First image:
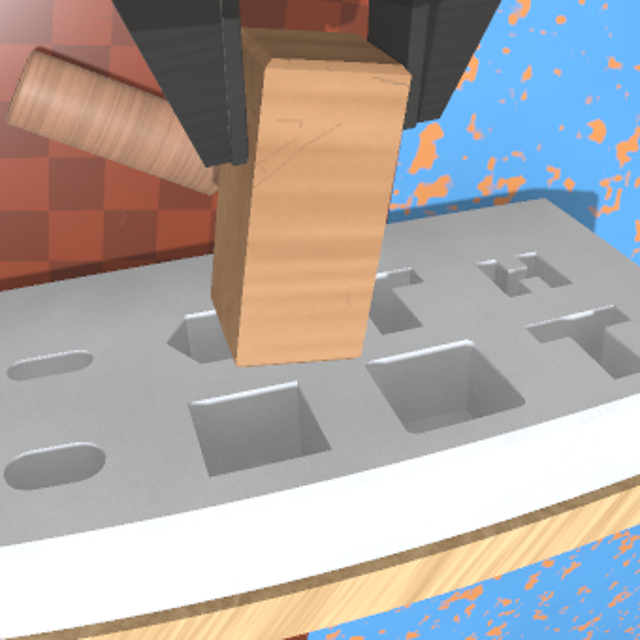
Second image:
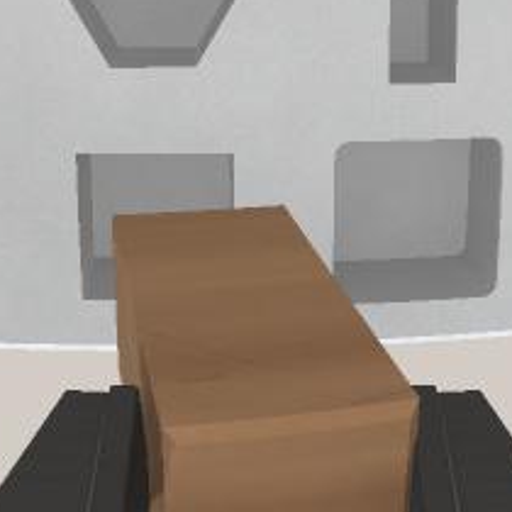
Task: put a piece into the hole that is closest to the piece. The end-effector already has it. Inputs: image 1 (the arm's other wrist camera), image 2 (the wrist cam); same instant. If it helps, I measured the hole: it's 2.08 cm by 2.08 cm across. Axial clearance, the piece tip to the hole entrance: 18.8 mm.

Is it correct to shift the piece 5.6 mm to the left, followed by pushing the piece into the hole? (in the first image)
Not yet. Tilt the piece's rear end 9 deg to the left, pivoting on its tip. Then make that move, and slide it straight in.
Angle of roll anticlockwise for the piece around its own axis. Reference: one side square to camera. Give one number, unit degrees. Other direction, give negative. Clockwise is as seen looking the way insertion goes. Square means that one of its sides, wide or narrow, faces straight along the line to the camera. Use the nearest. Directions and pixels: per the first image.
19
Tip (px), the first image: x=281, y=331
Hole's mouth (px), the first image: x=256, y=425
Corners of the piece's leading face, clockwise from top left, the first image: x=217, y=305, x=317, y=300, x=351, y=359, x=240, y=367
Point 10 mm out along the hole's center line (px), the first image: x=251, y=379
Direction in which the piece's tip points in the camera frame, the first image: [-0.12, 0.87, 0.48]
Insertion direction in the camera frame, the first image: [0.04, 0.88, 0.47]
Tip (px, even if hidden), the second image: x=198, y=285
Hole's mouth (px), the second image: x=156, y=228
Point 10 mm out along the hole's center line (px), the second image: x=153, y=253
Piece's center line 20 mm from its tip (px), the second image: x=230, y=367
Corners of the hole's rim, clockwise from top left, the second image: x=75, y=153, x=233, y=153, x=234, y=299, x=82, y=300
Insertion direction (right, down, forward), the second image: [-0.07, -0.09, 0.99]
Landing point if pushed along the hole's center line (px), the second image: x=198, y=234
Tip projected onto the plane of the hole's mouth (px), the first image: x=288, y=422
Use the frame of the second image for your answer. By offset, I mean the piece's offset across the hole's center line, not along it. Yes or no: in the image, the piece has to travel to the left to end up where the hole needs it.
Yes
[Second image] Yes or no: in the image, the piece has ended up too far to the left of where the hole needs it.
No
